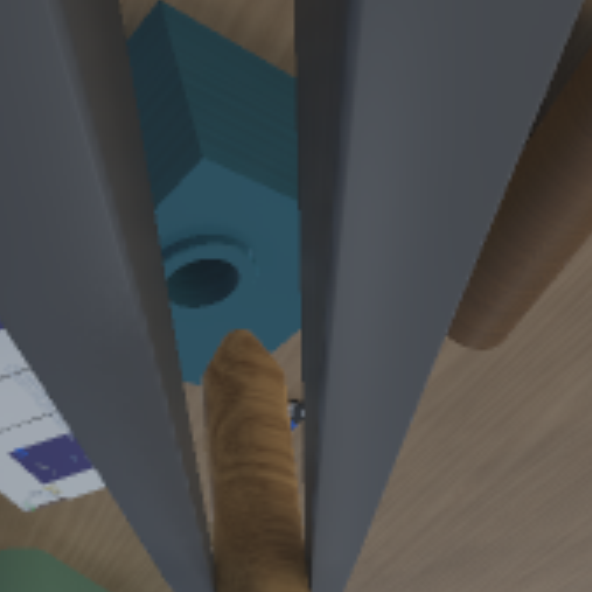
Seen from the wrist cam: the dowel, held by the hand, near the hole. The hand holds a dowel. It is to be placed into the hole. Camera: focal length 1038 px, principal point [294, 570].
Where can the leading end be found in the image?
[239, 339]
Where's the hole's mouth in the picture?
[202, 283]
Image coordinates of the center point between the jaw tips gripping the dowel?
[262, 591]
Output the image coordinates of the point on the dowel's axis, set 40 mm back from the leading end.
[260, 567]
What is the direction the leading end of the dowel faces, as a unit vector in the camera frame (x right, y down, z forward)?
[-0.10, -0.91, 0.40]
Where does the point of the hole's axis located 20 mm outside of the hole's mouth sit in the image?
[225, 373]
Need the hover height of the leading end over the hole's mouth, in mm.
28.0 mm
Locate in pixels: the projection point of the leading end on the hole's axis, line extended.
[235, 411]
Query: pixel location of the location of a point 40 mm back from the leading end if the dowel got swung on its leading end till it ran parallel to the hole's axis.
[300, 567]
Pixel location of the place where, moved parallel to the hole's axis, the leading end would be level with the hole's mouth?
[201, 200]
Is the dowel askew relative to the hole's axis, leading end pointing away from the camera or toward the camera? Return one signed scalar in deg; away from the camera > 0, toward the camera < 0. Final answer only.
4
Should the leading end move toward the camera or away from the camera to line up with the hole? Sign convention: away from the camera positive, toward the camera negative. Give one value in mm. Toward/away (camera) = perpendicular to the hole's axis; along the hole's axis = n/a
22.1
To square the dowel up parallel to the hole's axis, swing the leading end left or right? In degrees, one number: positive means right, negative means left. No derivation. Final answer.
-8
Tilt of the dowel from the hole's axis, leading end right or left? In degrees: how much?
Right, 8°
